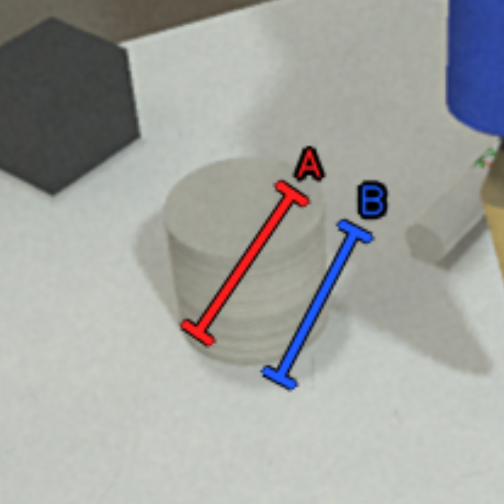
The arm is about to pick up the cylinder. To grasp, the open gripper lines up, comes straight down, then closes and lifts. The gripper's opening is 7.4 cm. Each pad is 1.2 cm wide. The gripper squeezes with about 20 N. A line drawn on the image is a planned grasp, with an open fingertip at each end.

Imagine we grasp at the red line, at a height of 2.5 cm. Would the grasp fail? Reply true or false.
false
